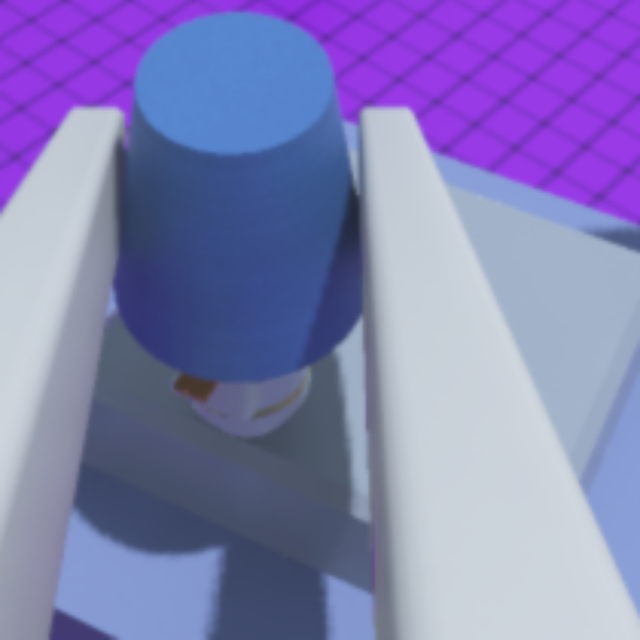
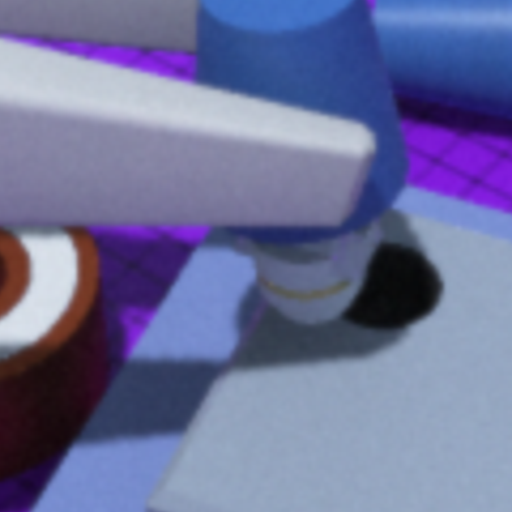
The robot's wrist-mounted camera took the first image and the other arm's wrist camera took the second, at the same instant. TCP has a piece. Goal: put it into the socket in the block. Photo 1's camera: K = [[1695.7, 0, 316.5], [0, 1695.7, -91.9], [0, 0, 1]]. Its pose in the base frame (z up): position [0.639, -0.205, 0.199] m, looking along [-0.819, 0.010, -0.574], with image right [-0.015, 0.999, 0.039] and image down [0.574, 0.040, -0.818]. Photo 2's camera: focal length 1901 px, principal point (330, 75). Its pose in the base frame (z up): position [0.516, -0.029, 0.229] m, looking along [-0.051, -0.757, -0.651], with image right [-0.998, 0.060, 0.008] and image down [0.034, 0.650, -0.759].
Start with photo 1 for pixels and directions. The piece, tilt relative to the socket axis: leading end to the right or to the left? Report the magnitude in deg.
Right, 2 degrees

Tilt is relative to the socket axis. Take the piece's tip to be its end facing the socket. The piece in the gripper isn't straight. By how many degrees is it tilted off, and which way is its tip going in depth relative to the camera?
4°, tip away from the camera

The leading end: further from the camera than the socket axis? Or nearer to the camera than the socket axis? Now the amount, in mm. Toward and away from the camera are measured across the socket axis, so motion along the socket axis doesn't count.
Nearer, 10.0 mm

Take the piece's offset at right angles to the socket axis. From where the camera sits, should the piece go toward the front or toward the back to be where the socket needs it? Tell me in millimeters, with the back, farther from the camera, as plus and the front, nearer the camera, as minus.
+10.0 mm

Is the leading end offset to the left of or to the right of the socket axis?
Right

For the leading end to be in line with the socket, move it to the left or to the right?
Left
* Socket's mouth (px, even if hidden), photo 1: (235, 336)
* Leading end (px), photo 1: (248, 398)
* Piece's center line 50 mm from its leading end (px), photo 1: (235, 107)
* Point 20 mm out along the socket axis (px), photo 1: (237, 222)
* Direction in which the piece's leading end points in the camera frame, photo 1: [0.00, 0.77, 0.63]
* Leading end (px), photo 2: (313, 295)
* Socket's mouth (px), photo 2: (382, 285)
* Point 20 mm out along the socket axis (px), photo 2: (386, 181)
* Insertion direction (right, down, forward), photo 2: [-0.01, 0.76, 0.65]
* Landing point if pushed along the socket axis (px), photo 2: (313, 298)
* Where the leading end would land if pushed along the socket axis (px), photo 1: (248, 401)

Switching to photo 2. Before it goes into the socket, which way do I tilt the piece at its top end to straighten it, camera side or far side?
Camera side

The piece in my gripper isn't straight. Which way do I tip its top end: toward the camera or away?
Toward the camera.

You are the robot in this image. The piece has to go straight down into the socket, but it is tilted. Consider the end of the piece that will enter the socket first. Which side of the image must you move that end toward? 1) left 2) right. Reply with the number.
1

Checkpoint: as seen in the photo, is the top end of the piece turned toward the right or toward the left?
left
